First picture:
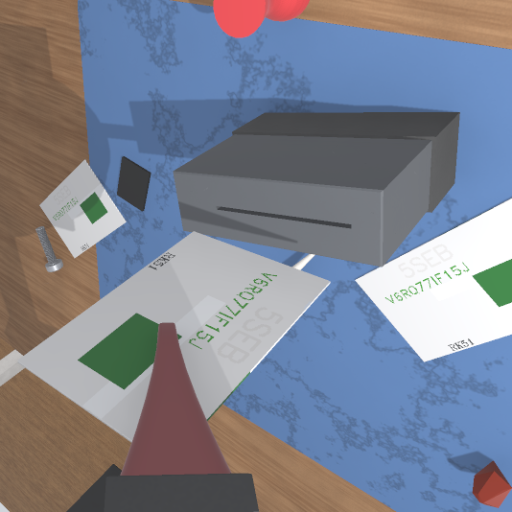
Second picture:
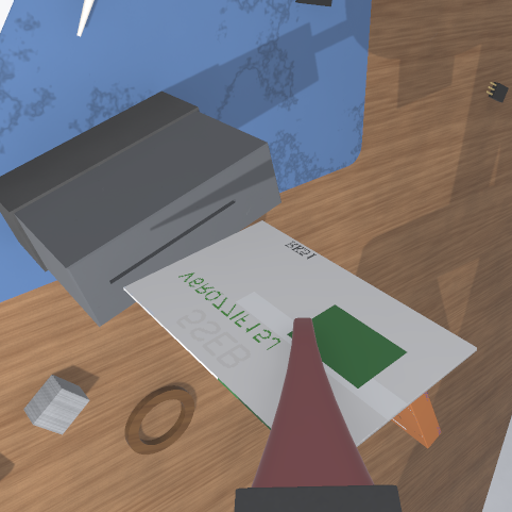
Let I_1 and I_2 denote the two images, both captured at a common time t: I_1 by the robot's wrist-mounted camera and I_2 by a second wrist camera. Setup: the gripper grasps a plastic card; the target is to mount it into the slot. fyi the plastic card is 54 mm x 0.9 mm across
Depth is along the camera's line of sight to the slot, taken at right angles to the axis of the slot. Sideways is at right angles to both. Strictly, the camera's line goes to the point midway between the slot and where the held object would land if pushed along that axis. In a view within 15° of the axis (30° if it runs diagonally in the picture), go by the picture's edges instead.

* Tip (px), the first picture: x=256, y=254
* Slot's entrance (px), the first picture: x=277, y=216
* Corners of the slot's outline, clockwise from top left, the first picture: x=217, y=206, x=349, y=224, x=349, y=228, x=218, y=209
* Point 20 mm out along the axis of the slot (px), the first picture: x=249, y=240
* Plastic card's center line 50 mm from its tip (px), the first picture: x=169, y=331
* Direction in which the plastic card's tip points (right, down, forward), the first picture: [0.66, -0.46, 0.60]
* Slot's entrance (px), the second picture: x=176, y=239
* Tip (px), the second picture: x=197, y=252
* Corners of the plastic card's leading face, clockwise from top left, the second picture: x=127, y=285, x=258, y=221, x=259, y=223, x=127, y=287
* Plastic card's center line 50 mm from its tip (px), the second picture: x=300, y=328
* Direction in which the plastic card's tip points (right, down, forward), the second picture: [-0.63, -0.39, 0.67]
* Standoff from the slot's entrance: 19 mm
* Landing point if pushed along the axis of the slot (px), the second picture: x=166, y=229
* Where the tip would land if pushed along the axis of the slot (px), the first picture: x=283, y=231
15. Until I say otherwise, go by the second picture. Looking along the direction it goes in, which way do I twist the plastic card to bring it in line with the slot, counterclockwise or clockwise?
Twist it 10° counterclockwise.
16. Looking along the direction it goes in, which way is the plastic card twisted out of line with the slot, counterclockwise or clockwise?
It's twisted 10° clockwise out of line.
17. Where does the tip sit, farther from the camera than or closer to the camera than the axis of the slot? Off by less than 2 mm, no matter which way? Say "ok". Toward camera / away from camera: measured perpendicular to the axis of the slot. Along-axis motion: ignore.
Closer
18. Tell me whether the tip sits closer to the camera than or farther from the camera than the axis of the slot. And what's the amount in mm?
Closer, 6 mm
